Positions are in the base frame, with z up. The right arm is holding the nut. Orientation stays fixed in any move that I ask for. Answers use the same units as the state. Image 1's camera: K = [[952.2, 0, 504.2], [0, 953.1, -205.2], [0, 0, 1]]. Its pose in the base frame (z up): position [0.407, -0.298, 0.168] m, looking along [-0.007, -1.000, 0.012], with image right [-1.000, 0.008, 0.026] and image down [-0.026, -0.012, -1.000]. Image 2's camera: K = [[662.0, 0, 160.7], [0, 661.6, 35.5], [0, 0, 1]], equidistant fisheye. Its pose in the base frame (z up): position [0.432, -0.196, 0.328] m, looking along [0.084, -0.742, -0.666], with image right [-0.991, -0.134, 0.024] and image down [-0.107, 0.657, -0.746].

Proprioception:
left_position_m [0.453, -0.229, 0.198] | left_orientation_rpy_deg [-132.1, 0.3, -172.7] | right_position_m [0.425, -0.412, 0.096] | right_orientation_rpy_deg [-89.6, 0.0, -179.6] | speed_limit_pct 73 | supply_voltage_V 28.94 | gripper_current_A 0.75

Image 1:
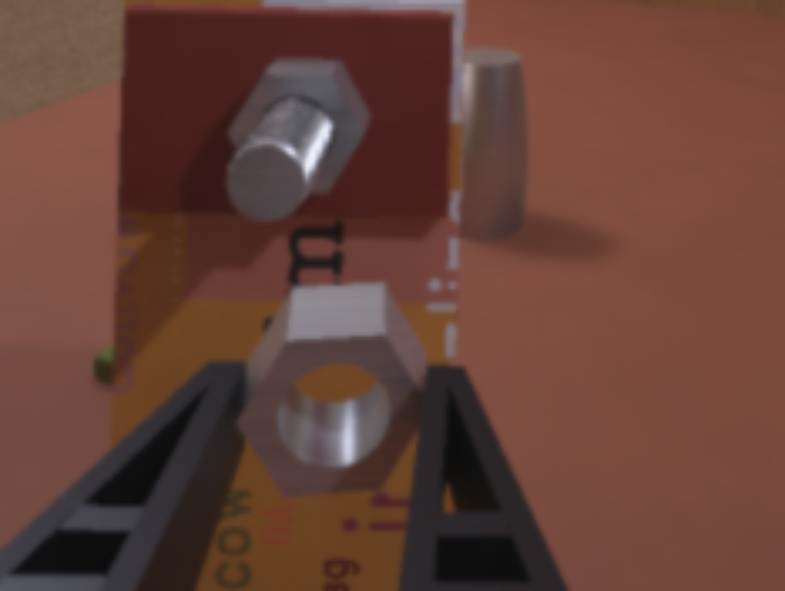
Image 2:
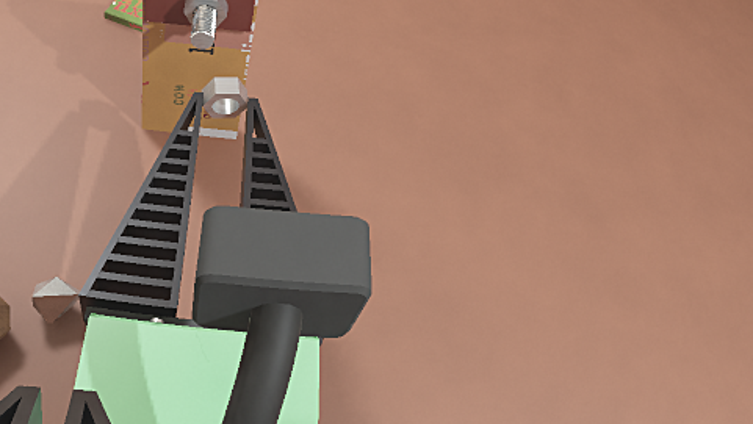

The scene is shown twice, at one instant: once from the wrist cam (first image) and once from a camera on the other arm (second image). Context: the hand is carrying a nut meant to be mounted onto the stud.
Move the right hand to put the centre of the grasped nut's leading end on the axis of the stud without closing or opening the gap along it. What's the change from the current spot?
[0.013, 0.000, 0.015]

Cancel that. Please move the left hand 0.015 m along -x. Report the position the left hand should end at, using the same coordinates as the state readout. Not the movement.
[0.438, -0.229, 0.198]
